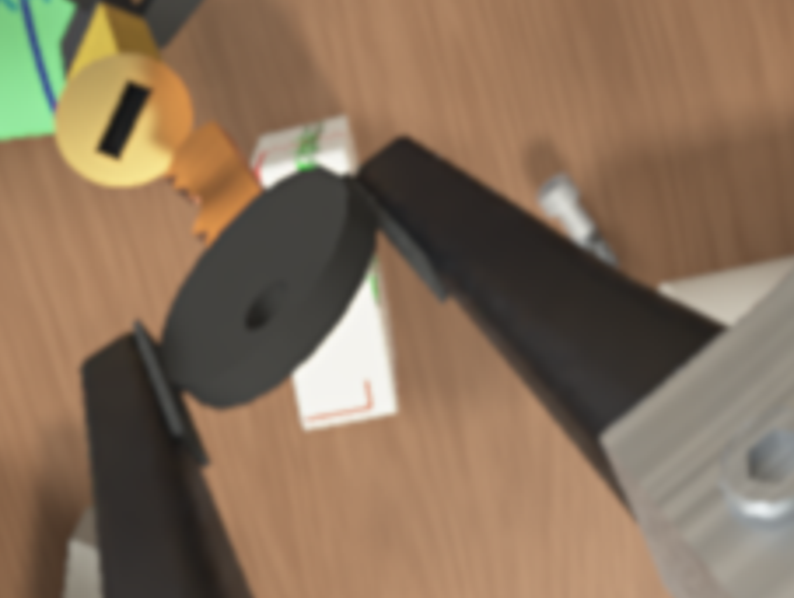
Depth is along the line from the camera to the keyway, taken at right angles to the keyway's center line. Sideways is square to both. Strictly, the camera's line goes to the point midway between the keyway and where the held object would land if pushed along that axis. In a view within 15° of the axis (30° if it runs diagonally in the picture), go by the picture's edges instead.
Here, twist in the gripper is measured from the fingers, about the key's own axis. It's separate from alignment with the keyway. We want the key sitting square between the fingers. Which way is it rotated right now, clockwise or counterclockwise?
Right now it's rotated counterclockwise, by 13.9°.
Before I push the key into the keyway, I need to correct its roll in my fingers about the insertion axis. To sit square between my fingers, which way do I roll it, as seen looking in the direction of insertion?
Clockwise
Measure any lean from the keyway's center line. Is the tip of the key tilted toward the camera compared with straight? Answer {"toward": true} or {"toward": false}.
{"toward": false}
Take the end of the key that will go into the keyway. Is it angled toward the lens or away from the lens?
Away from the lens
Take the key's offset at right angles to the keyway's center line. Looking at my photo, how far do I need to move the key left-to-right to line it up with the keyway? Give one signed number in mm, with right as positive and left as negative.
-5 mm
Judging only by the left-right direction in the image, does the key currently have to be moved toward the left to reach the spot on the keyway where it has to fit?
Yes
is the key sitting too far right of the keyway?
yes
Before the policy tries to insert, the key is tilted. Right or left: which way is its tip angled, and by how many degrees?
Left, 1.9 degrees
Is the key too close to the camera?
No.
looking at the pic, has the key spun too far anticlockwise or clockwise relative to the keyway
clockwise
